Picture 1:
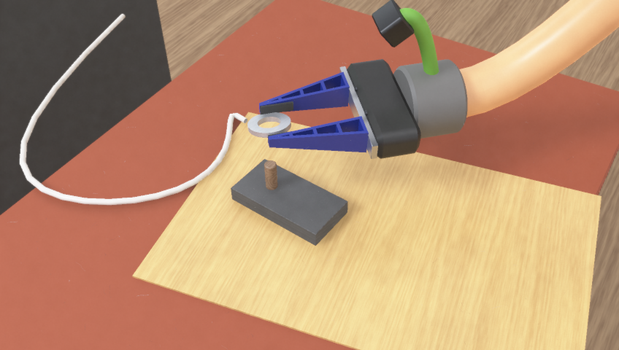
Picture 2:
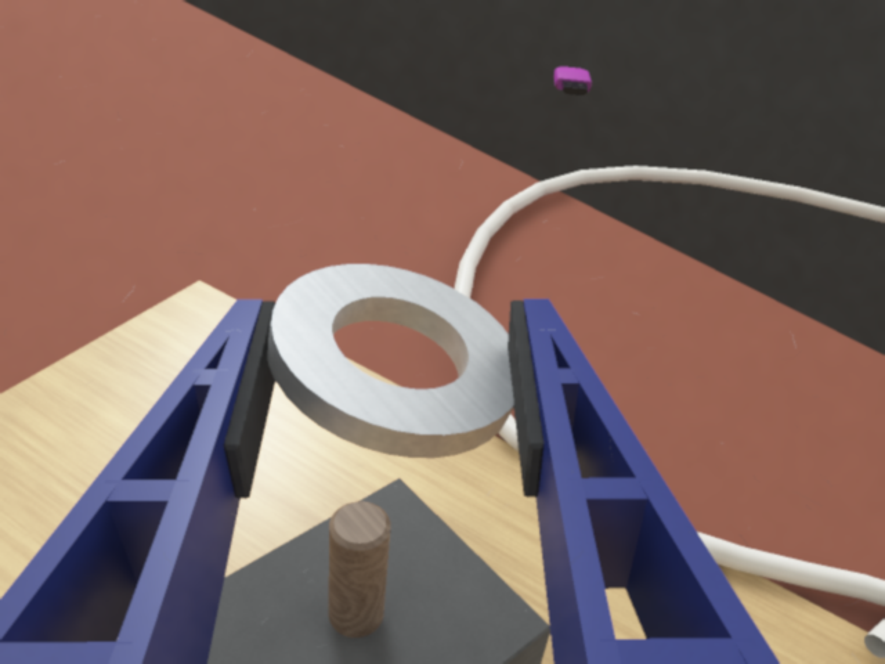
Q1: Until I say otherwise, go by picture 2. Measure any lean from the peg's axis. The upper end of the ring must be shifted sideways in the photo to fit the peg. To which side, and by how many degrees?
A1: Left, 12°
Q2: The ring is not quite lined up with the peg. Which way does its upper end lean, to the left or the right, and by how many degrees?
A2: To the right, 12°
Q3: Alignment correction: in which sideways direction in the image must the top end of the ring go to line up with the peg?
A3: Left
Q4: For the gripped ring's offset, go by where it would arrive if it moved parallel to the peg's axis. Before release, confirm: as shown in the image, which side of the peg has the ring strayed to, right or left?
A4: Right
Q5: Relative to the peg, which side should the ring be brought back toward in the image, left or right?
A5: Left
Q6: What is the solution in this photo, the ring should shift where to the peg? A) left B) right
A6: A
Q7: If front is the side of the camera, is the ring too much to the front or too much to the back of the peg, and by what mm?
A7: Too much to the front, 2.5 mm.
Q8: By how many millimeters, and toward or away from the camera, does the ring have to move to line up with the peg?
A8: 2.5 mm away from the camera.
